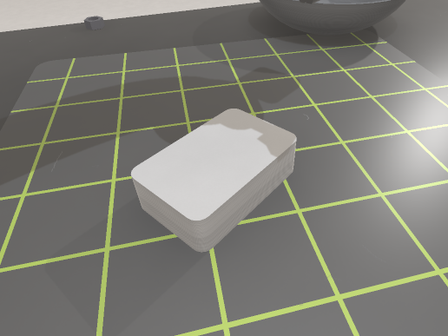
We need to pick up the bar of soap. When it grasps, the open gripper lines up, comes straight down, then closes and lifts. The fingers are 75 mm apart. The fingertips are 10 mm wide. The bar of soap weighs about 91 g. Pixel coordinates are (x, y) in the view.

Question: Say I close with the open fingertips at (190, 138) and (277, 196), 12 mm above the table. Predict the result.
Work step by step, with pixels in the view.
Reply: Way in: clear.
The fingers overlap it by 13 mm from their tips.
Width at the pads: 54 mm
Once gripped, the pads press on it head-on.
Weight: about 91 g
Center of mass: (220, 170), 8 mm horizontally from the middle of where it's gripped
The pads can hold that.
Answer: It's held firmly, and lifts cleanly.
